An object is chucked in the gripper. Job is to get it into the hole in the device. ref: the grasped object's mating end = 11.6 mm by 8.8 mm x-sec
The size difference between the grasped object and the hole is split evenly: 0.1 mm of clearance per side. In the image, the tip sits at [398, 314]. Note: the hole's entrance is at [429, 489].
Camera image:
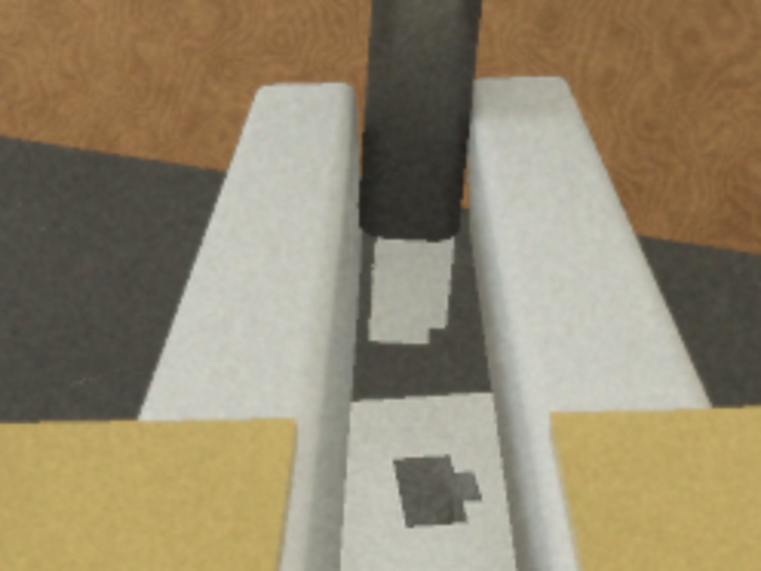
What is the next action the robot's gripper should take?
Tilt the object's rear end 4.2° left and 5.1° away from the camera, pivoting on its tip. Turn it 7.4° counterclockwise, as seen from its rear end. Move the object 3.6 mm right and 12.0 mm toward the camera. Then guide it straight in.
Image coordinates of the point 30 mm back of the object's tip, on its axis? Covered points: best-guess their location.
[417, 84]
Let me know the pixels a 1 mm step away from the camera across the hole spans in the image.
5.8
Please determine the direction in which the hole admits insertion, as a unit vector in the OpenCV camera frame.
[0.01, 0.96, 0.27]
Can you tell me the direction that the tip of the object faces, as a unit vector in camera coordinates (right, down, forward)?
[-0.06, 0.93, 0.35]
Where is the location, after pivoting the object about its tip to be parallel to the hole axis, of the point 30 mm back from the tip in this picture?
[397, 75]
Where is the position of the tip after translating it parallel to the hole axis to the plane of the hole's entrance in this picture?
[398, 425]
